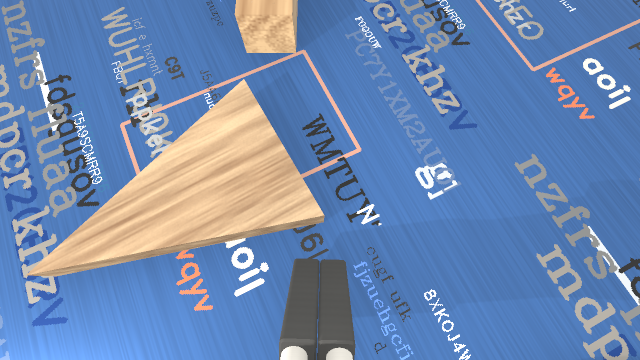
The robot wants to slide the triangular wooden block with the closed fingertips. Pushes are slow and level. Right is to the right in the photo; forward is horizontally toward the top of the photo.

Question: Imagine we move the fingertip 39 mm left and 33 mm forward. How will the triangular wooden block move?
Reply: It slides, and turns counterclockwise by about 10° (seen from above).

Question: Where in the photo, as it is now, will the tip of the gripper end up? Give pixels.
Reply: [213, 193]

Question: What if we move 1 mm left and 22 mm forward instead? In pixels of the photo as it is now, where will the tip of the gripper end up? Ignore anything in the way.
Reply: [315, 224]
